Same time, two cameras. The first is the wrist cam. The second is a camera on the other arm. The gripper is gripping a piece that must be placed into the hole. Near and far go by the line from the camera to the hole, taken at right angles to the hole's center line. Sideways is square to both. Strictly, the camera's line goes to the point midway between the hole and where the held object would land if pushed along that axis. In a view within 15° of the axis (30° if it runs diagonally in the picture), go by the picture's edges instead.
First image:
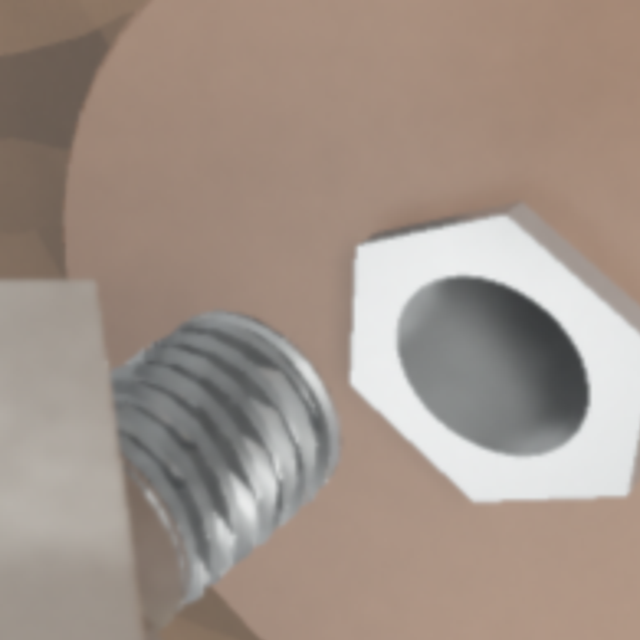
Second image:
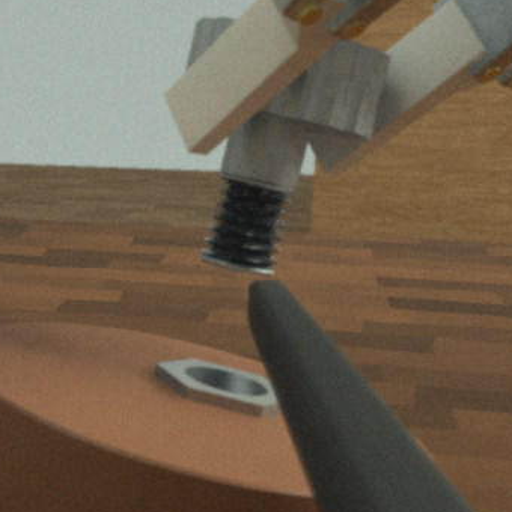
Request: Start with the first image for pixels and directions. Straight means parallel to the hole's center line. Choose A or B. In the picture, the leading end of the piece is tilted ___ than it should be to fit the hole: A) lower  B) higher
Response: A
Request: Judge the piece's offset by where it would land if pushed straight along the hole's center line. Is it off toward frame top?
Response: Yes
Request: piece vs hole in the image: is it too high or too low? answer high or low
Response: high
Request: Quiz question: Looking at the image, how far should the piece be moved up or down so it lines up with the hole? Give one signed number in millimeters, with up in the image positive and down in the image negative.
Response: -12.6 mm
